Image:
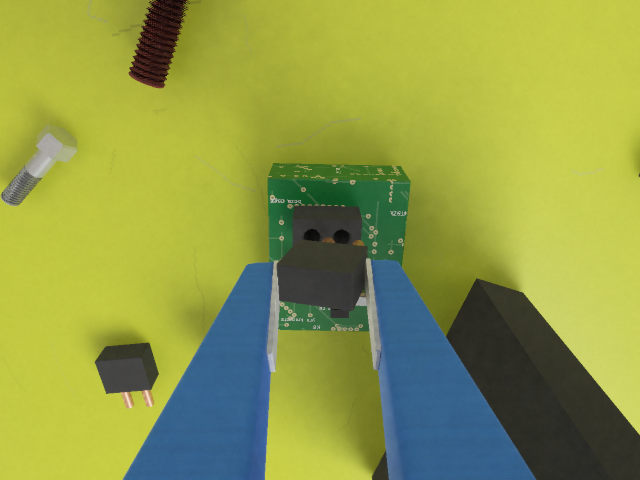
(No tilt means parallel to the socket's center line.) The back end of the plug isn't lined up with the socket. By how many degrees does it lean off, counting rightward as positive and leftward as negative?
-17.3°
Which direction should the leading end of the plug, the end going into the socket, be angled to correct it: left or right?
left
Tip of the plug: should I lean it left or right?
Left.
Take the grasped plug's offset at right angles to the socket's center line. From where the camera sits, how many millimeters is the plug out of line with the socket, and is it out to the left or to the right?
4.3 mm, to the right
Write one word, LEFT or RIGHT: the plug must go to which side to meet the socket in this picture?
LEFT
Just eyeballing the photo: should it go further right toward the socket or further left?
It should go further left.
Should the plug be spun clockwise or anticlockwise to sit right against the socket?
clockwise
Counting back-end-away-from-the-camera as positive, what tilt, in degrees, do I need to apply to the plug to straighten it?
2.3 degrees
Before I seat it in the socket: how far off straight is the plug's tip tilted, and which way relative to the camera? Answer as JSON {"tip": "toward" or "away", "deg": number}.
{"tip": "away", "deg": 2.3}
